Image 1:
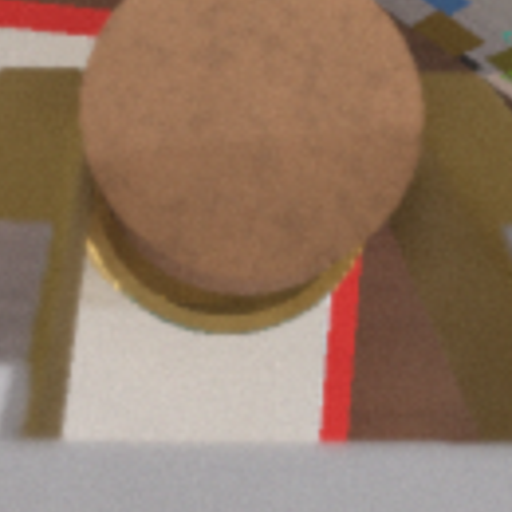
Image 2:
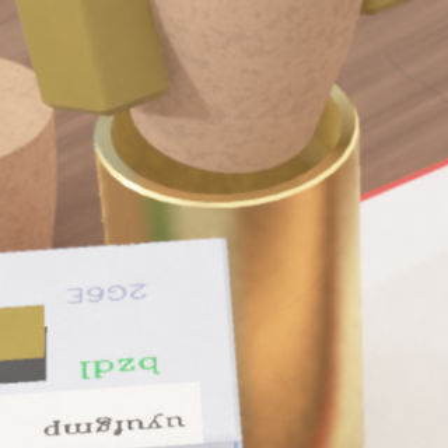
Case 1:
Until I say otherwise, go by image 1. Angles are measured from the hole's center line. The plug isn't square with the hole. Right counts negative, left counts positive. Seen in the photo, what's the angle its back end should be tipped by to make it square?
-4°
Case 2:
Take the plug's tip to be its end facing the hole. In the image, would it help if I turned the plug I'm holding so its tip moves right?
No
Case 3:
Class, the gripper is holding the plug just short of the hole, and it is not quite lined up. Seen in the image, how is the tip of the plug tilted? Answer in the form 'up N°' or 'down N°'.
down 11°
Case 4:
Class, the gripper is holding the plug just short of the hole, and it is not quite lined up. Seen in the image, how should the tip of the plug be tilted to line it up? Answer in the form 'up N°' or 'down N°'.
up 11°
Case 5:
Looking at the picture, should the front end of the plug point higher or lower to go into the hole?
higher
